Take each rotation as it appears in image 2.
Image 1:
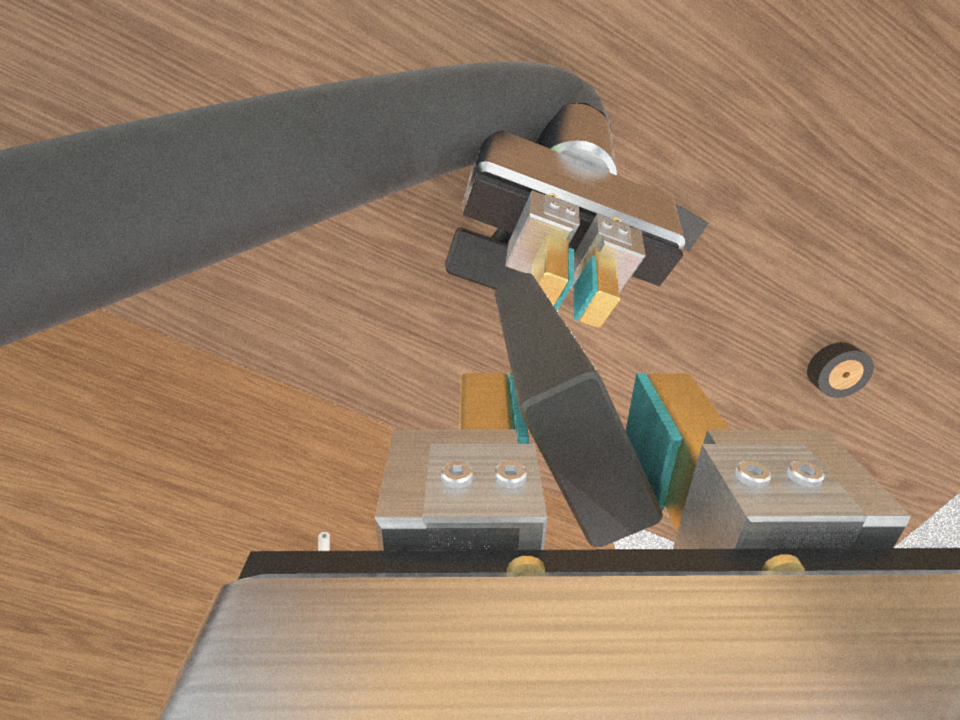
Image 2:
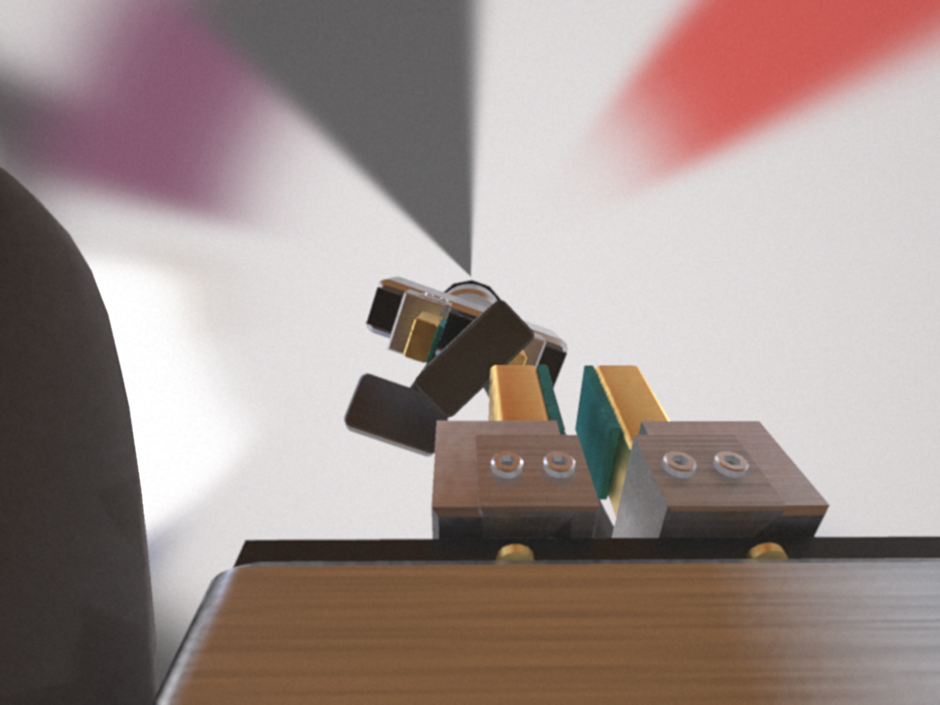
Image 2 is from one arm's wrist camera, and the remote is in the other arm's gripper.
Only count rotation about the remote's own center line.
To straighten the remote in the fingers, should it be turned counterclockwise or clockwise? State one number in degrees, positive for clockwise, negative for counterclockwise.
-27

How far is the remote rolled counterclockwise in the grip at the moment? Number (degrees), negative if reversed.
-27
